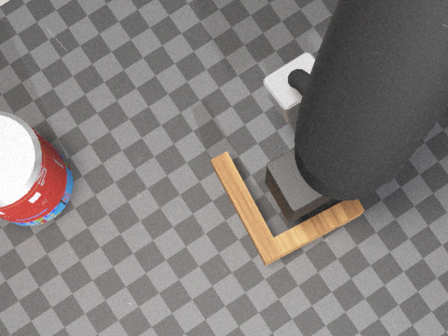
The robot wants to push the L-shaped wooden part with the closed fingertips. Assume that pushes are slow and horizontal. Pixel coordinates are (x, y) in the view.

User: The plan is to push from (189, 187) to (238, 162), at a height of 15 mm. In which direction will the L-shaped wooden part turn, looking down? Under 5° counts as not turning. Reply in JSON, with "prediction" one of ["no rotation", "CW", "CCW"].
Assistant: {"prediction": "CW"}
